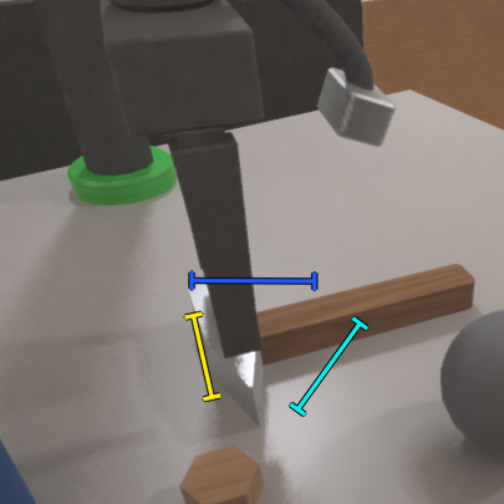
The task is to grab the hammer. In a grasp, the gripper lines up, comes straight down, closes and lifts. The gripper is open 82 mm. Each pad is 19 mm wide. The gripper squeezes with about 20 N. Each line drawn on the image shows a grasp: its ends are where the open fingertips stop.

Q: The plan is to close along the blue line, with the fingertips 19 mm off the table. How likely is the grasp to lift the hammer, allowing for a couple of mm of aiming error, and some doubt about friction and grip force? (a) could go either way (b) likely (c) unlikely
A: c
